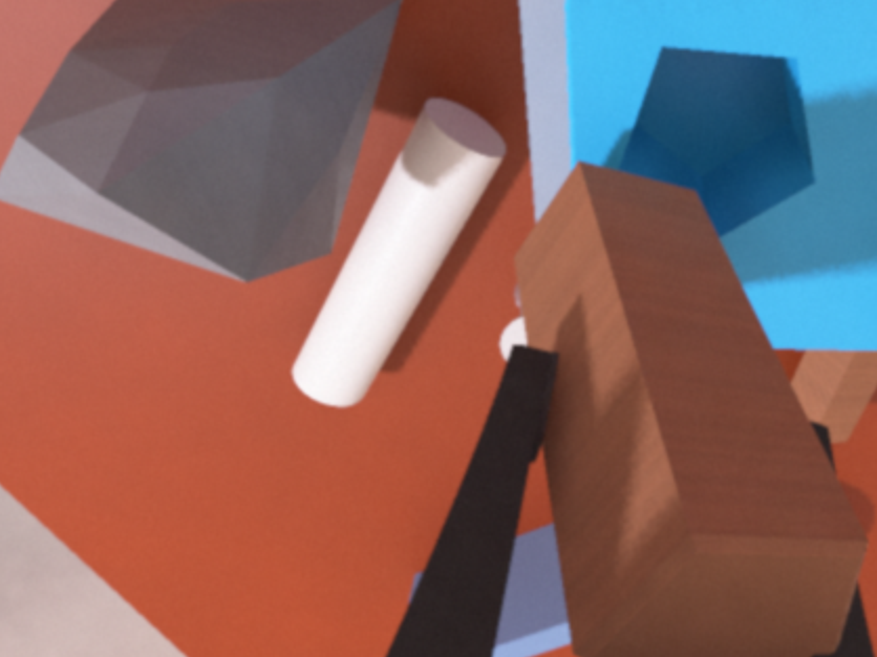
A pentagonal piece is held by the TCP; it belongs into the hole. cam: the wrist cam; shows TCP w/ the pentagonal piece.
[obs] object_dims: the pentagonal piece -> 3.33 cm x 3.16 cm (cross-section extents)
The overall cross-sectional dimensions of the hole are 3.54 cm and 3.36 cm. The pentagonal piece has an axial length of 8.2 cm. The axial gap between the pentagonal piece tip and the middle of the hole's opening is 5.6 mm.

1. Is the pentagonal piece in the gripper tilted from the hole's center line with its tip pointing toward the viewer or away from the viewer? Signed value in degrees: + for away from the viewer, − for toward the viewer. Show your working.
If it were straight, the pentagonal piece would be seen about 29° from end-on
It's seen about 31° from end-on
Its back end leans 31 - 29 = 2° away from the viewer, so its tip points toward the viewer
Answer: -2

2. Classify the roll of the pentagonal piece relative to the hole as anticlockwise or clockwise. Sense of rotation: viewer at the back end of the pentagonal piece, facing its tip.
Clockwise

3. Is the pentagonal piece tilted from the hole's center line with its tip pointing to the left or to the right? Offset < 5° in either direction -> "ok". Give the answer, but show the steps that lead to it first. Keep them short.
Tip at (614,246)
50 mm back along its center line: (674,435)
If it were straight, that would be at (612,436)
The difference has a component of 60.8 px to the right
At about 7.48 px/mm, that's 60.8 / 7.48 = 8.1 mm
Its back end leans asin(8.1 / 50) = 9° that way, so its tip points to the left
Answer: Left

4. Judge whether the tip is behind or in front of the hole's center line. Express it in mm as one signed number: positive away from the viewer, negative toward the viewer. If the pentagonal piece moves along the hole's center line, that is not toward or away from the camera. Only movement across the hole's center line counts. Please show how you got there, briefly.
Tip at (614,246), hole at (721,145)
Gap along the axis ≈ 5.6 mm
Pushed straight in, it lands at (614,230)
Its miss has a component of 78.1 px away from the viewer
Scale that way ≈ 5.33 px/mm
Offset = 78.1 / 5.33 = 14.7 mm
Answer: 14.7
